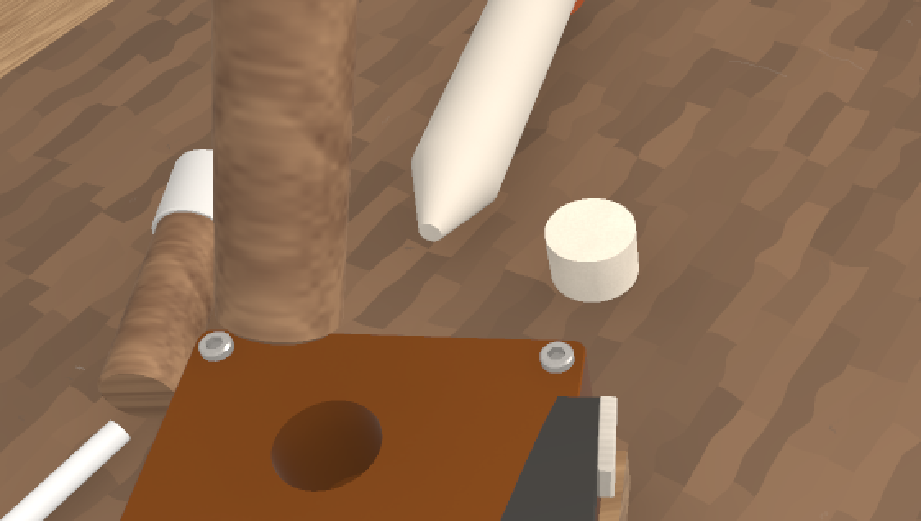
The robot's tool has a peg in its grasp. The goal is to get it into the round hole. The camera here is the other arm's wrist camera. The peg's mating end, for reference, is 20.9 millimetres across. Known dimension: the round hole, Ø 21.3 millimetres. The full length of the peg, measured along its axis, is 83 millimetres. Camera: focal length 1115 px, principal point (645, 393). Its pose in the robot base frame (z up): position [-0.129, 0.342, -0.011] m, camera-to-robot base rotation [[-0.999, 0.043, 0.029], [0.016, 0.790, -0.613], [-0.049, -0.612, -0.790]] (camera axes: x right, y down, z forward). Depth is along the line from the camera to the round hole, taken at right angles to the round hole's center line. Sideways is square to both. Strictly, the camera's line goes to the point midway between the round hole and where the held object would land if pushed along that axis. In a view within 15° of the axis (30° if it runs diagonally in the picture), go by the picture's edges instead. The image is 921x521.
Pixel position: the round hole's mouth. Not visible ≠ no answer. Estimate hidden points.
(327, 444)
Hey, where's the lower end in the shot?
(279, 319)
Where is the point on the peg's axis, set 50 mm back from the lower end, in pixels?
(285, 21)
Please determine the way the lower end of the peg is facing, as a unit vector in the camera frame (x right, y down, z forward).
[-0.17, 0.87, 0.47]
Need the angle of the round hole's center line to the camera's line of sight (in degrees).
39.5°
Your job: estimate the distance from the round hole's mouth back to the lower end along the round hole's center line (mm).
32 mm
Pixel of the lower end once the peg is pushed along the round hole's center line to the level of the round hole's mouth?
(330, 427)
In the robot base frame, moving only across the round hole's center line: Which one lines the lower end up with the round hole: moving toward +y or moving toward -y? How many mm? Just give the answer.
+y, 4 mm
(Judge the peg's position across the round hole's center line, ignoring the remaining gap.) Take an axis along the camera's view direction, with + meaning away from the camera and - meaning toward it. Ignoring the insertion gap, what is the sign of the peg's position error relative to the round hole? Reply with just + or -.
+
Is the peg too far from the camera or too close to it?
Too far from the camera, by 3 mm.
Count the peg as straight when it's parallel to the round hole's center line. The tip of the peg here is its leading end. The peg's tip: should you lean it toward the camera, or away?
away
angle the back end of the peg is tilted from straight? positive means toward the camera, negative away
-15.0°
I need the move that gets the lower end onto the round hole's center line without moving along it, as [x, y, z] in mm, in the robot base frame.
[0.0, 3.9, 0.0]
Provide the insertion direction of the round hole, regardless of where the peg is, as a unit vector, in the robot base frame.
[0.00, 0.00, -1.00]
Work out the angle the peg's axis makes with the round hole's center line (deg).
26.8°
